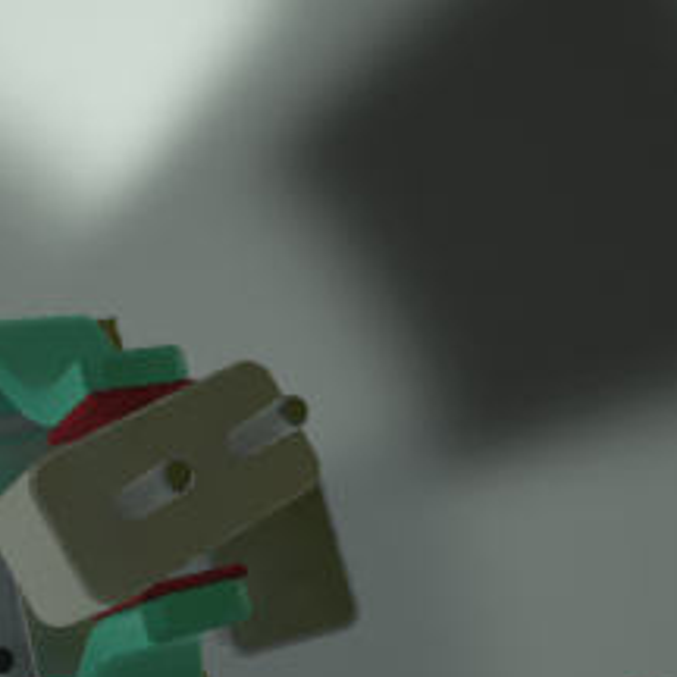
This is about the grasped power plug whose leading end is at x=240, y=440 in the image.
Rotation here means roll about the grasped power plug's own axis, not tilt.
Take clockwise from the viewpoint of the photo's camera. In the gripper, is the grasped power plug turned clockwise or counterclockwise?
counterclockwise

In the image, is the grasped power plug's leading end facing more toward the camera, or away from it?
toward
